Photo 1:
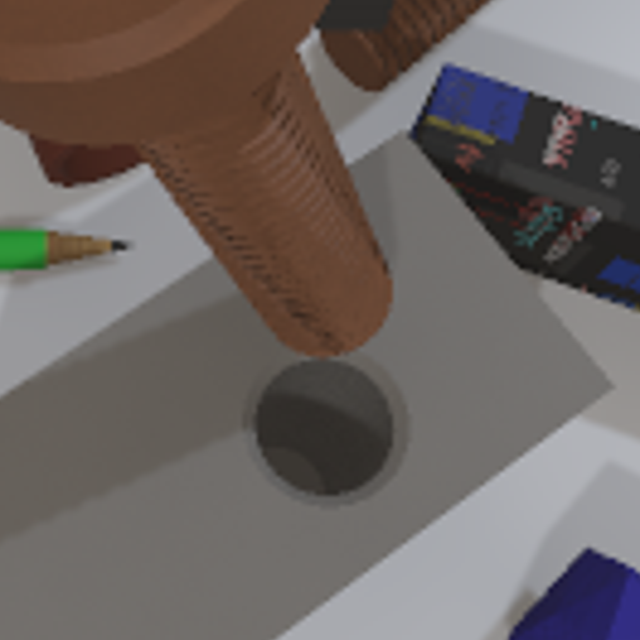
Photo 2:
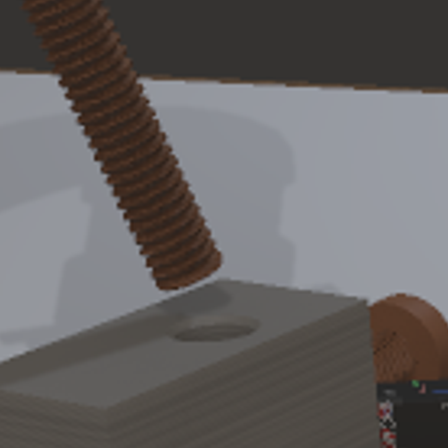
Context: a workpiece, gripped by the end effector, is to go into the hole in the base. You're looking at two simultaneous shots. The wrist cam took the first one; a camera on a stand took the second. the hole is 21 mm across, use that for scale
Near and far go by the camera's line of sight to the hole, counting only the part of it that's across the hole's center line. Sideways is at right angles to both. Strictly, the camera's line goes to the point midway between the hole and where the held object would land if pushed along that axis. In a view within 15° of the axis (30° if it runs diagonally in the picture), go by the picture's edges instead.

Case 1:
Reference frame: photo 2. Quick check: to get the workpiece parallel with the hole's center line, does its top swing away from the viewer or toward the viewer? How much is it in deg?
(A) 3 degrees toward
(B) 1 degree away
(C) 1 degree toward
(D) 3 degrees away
D
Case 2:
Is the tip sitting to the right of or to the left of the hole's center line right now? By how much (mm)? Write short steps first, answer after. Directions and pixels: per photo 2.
Tip at (190, 274), hole at (213, 328)
Gap along the axis ≈ 10.5 mm
Pushed straight in, it lands at (195, 313)
Its miss has a component of 16.3 px to the left
Scale that way ≈ 3.82 px/mm
Offset = 16.3 / 3.82 = 4.3 mm
Answer: Left, 4.3 mm
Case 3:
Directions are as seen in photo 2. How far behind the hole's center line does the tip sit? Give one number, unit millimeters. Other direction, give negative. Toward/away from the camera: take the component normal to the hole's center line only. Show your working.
Photo 2: tip at (190, 274), hole at (213, 328)
Photo 1: tip at (327, 294), hole at (326, 423)
Let g be the gap along the axis, d the offset away from photo 2's camera, and s the offset to the right in photo 2
s ≈ -4.3 mm
In photo 2 it looks 14.6 mm out along the axis: 0.96 g + 0.27 d = 14.6
In photo 1 it looks 15.5 mm out along the axis: 0.25 g + 0.88 d + 0.4 s = 15.5
Solving: g = 10.5 mm, d = 16.6 mm
Answer: 16.6
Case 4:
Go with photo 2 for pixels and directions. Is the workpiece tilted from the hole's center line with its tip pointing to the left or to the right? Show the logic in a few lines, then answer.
Tip at (190, 274)
50 mm back along its center line: (108, 100)
If it were straight, that would be at (167, 84)
The difference has a component of 60.5 px to the left
At about 3.96 px/mm, that's 60.5 / 3.96 = 15.3 mm
Its top leans asin(15.3 / 50) = 18° that way, so its tip points to the right
Answer: Right
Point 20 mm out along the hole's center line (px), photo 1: (347, 393)
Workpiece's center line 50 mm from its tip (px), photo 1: (255, 169)
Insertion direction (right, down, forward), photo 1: [-0.03, 0.35, 0.94]
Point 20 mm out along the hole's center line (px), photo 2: (204, 253)
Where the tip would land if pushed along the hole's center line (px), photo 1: (317, 314)
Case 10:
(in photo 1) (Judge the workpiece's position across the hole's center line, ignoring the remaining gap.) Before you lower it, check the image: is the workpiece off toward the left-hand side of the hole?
Yes
